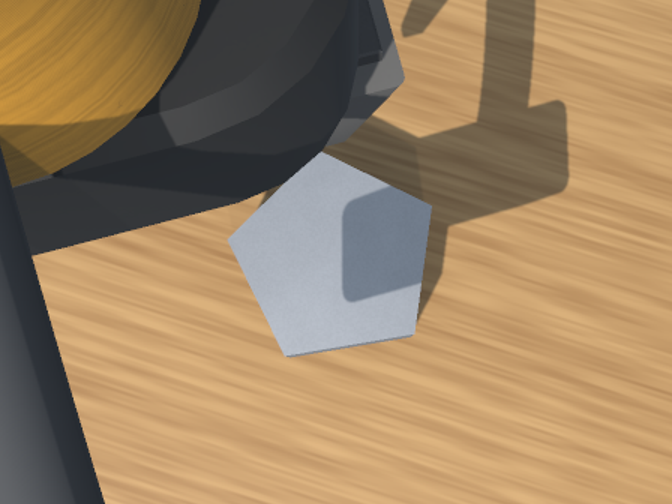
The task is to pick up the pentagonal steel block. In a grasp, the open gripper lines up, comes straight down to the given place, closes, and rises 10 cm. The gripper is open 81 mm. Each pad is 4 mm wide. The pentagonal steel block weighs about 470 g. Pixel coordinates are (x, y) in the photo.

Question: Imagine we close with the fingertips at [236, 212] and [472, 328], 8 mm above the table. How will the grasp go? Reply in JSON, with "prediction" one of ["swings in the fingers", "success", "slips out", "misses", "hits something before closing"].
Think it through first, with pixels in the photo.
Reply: Way in: clear.
The fingers overlap it by 17 mm from their tips.
Width at the pads: 56 mm
Once gripped, the pads press on it about 20° from head-on.
Weight: about 470 g
Center of mass: [336, 260], 0 mm horizontally from the middle of where it's gripped
The pads can hold that.
Answer: {"prediction": "success"}
